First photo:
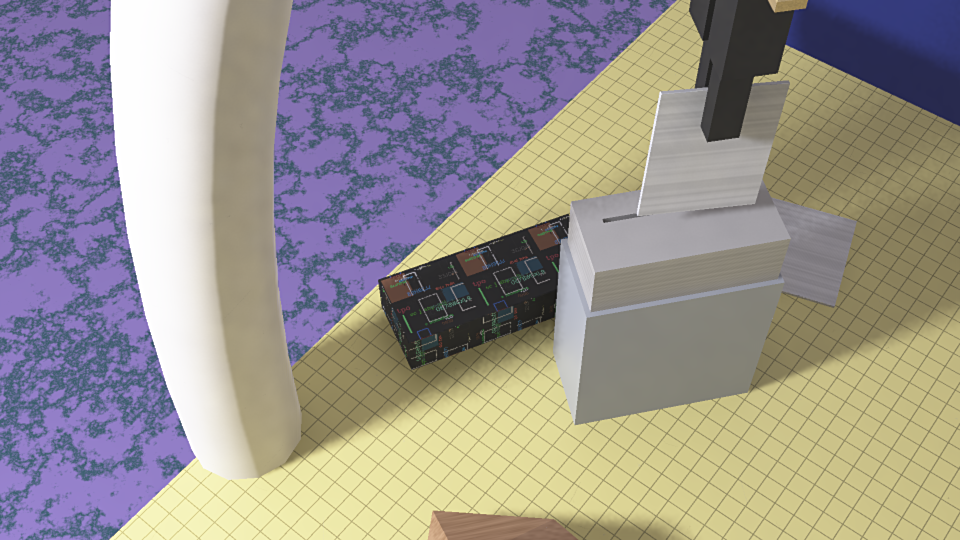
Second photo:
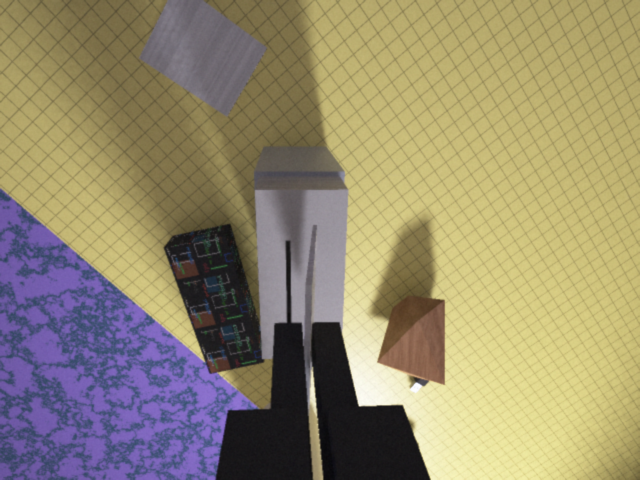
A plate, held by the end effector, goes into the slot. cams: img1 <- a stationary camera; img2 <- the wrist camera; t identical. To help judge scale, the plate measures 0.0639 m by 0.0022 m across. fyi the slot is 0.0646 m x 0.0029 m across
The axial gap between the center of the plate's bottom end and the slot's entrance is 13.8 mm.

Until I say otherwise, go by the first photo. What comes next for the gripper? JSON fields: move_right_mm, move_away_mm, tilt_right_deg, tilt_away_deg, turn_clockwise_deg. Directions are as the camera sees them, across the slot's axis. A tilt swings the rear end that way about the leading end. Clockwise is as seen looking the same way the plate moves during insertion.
{"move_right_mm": -17.7, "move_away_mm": 6.1, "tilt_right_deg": -1, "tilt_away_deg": -7, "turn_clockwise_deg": -1}
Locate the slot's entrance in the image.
[661, 211]
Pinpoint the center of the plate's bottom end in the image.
[696, 208]
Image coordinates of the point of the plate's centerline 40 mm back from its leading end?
[710, 150]
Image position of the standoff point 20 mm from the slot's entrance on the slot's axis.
[665, 186]
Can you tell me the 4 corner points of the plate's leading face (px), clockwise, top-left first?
[637, 213], [752, 201], [753, 204], [638, 216]
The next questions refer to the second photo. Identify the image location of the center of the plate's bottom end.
[313, 282]
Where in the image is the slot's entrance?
[288, 292]
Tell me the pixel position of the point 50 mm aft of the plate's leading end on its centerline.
[309, 328]
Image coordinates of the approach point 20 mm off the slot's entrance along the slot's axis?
[289, 310]
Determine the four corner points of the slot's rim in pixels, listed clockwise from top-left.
[285, 240], [290, 240], [291, 339], [287, 340]
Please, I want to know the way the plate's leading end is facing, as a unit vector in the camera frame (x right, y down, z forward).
[0.01, -0.28, 0.96]
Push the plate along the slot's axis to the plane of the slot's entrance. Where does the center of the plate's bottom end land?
[311, 271]
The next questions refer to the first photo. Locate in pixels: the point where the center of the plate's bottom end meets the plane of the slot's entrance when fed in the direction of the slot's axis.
[692, 225]
